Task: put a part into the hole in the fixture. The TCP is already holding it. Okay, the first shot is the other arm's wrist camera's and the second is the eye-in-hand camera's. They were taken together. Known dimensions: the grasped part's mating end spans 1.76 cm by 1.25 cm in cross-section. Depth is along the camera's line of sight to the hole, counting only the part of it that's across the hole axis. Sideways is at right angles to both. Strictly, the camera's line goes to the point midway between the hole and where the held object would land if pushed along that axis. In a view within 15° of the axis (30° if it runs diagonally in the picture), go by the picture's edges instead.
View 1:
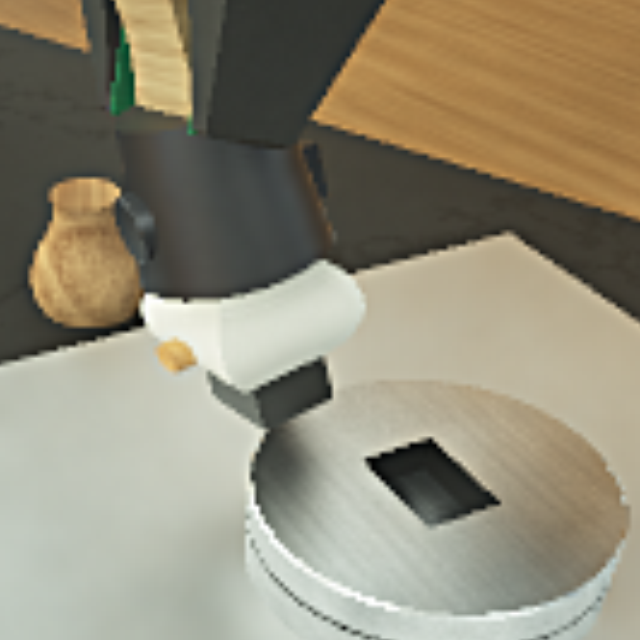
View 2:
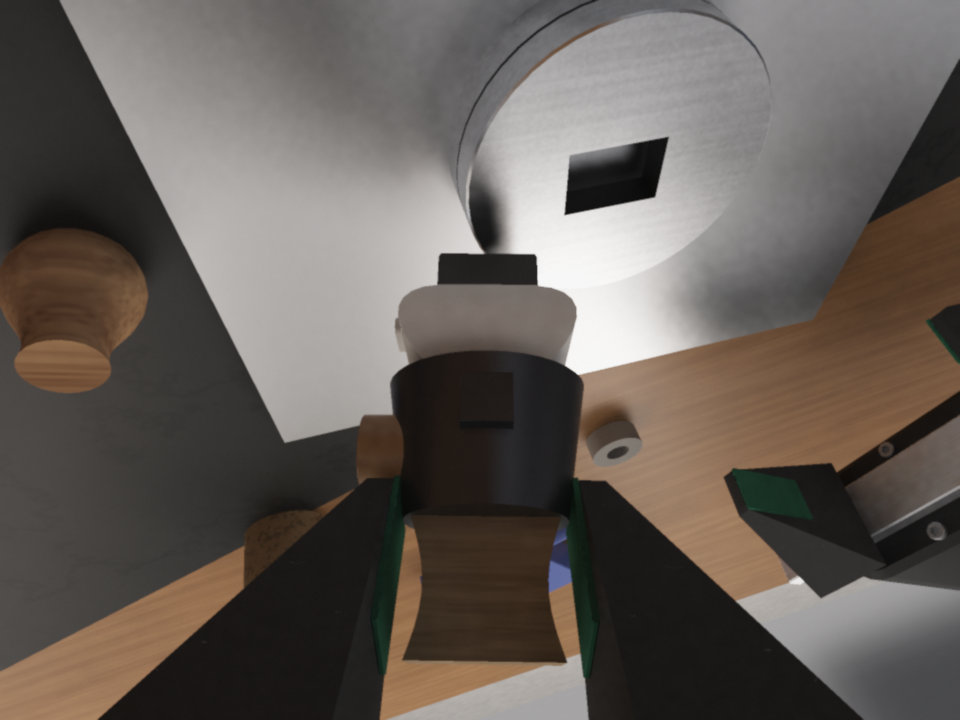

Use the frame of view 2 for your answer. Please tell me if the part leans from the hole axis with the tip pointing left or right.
Right
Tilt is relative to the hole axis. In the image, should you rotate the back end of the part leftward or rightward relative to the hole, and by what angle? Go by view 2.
Rightward, 18°
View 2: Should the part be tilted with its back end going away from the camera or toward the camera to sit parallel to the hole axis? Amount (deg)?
Toward, 4 degrees
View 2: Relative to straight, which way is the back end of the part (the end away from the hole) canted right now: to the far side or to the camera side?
Far side
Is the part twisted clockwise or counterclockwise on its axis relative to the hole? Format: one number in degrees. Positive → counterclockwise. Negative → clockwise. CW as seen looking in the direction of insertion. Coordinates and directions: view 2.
0
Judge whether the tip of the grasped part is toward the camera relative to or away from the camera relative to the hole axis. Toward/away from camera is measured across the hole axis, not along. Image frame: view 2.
Away
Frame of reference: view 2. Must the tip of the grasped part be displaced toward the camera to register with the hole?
Yes
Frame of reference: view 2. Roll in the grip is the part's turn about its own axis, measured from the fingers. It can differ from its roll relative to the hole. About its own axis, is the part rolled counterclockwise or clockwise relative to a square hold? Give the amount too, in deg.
0 degrees
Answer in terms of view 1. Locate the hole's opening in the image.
(430, 481)
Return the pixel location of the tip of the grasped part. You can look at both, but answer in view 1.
(272, 399)
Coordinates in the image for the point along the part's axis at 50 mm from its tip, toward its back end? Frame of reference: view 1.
(186, 78)
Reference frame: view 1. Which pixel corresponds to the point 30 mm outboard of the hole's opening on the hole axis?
(463, 306)
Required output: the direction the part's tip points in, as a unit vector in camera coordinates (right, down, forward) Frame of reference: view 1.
[0.27, 0.80, 0.54]
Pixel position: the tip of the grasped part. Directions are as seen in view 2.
(487, 272)
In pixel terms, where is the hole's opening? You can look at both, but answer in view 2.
(614, 177)
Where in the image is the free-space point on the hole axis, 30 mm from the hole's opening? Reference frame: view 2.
(688, 295)
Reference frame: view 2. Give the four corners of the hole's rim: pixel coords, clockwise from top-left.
(569, 155), (669, 136), (655, 197), (563, 215)
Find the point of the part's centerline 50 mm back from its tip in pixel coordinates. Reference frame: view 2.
(485, 543)
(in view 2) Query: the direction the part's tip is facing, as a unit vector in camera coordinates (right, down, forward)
[0.01, -0.89, 0.45]
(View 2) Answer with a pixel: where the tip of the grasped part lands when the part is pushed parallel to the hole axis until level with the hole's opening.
(483, 260)
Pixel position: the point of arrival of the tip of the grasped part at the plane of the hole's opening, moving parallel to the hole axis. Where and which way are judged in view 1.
(271, 417)
